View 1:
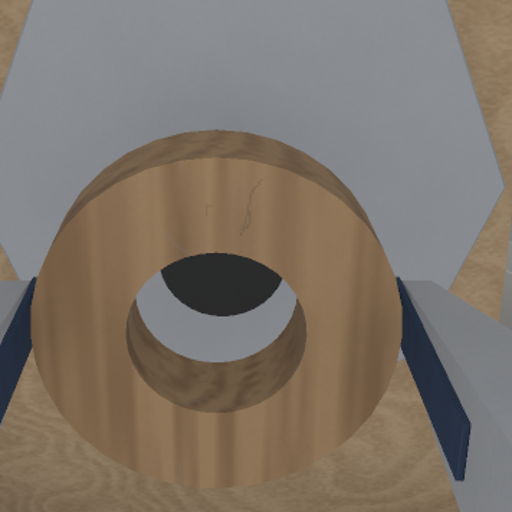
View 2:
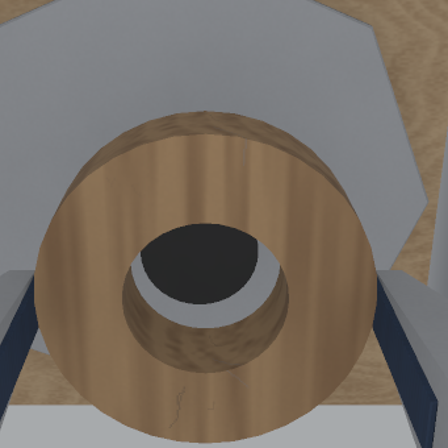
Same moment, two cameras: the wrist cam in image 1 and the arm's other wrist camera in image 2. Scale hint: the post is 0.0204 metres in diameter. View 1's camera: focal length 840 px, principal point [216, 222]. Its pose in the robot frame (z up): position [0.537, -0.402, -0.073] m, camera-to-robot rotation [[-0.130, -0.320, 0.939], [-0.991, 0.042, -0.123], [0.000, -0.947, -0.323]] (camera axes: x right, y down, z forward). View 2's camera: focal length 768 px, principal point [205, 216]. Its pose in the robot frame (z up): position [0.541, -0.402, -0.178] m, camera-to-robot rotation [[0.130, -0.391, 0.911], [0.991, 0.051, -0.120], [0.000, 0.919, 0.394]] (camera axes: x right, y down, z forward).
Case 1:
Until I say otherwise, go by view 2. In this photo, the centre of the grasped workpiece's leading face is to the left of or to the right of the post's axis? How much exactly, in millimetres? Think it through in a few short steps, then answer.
Leading end at [205, 262], post at [199, 252]
Gap along the axis ≈ 8.1 mm
Pushed straight on, it lands at [205, 240]
Its miss has a component of 6.0 px right
Scale that way ≈ 5.81 px/mm
Offset = 6.0 / 5.81 = 1.0 mm
Answer: Right, 1.0 mm
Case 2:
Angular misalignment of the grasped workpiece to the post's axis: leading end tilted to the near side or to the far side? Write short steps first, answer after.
If it were straight, the grasped workpiece would be seen about 27° from end-on
It's seen about 24° from end-on
Its rear end leans 27 - 24 = 3° to the near side, so its leading end points to the far side
Answer: Far side
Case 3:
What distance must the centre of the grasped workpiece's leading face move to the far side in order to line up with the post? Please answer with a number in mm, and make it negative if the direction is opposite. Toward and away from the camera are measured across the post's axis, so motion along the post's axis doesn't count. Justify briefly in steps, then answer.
View 2: leading end at [205, 262], post at [199, 252]
View 1: leading end at [216, 291], post at [223, 257]
Let g be the gap along the axis, d the offset away from view 2's camera, and s the offset to the right in view 2
s ≈ 1.0 mm
In view 2 it looks 1.5 mm out along the axis: 0.44 g + 0.9 d - 0.01 s = 1.5
In view 1 it looks 5.0 mm out along the axis: 0.36 g - 0.93 d - 0.03 s = 5.0
Solving: g = 8.1 mm, d = -2.3 mm
Answer: 2.3
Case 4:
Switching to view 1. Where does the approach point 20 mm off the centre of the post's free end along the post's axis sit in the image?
[224, 311]
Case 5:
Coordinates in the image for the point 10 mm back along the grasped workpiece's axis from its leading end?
[216, 323]
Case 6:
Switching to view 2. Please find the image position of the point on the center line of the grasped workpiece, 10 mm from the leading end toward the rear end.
[205, 289]
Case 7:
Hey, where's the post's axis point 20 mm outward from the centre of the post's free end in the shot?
[198, 311]
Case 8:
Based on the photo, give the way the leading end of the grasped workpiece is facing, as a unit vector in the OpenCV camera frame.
[0.00, -0.36, 0.93]
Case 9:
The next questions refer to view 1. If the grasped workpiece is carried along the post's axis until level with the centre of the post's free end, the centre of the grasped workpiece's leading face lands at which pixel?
[216, 270]
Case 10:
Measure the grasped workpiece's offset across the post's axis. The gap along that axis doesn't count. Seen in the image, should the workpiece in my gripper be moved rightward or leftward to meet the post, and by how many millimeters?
Rightward, 1.1 mm
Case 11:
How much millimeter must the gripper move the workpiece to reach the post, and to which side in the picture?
1.1 mm to the right
